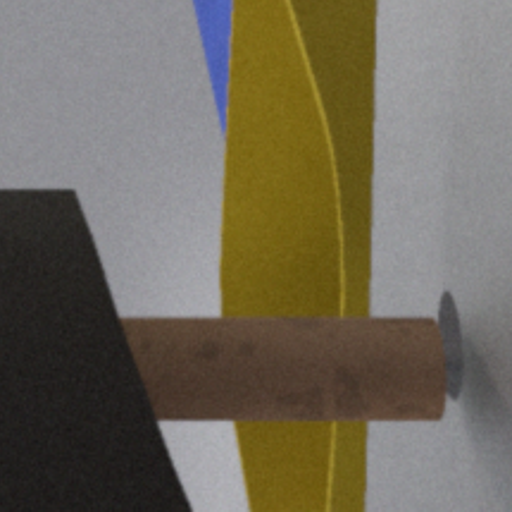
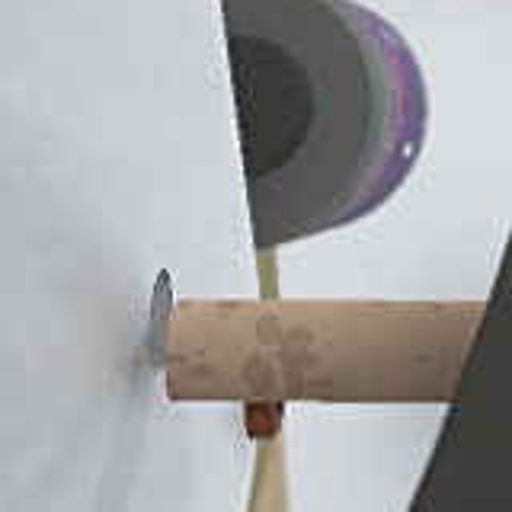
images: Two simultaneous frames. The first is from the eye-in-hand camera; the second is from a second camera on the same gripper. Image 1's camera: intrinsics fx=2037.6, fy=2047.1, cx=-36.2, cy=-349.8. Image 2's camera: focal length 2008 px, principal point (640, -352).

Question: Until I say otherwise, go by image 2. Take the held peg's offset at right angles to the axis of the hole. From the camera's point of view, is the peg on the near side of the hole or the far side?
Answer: The near side.

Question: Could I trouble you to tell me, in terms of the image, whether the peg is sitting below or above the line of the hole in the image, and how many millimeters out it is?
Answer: Below, 1.5 mm

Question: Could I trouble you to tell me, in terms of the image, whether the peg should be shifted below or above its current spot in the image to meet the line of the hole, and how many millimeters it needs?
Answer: Above, 1.5 mm
